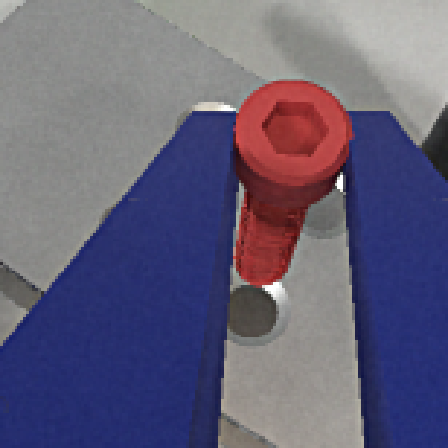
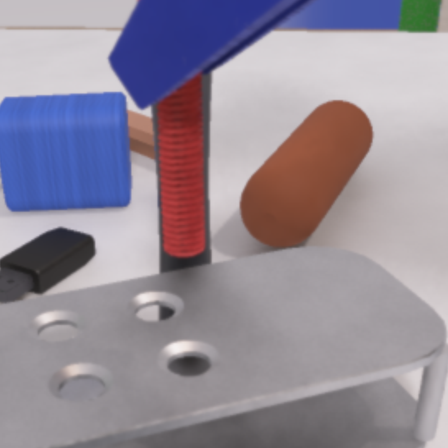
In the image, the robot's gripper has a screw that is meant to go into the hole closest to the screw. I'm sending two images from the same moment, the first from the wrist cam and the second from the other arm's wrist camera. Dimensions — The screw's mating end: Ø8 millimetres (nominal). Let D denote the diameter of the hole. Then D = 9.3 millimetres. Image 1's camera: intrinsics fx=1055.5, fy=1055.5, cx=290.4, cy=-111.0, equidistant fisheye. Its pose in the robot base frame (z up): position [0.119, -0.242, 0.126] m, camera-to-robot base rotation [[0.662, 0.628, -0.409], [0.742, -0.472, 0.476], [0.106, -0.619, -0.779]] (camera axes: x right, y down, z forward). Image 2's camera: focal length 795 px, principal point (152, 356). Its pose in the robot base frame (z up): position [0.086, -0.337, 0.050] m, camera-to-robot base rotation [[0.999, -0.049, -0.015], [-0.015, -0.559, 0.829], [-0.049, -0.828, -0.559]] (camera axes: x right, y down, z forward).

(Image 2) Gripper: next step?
It's lined up and straight, so push it straight in.
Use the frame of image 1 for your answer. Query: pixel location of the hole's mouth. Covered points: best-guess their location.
(250, 309)
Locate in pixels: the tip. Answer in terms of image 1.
(261, 261)
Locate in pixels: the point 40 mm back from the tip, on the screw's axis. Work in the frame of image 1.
(290, 145)
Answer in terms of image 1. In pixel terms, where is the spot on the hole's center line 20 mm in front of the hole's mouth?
(260, 272)
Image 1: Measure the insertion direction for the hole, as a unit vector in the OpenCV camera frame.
[-0.11, 0.62, 0.78]
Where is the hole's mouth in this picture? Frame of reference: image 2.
(188, 358)
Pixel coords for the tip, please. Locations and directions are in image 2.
(184, 247)
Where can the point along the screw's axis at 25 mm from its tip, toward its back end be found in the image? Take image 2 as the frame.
(180, 115)
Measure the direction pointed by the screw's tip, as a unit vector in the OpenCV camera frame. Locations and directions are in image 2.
[0.05, 0.83, 0.56]
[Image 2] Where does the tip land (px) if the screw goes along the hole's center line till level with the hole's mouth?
(187, 359)
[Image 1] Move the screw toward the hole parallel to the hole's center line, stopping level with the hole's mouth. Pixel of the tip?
(248, 308)
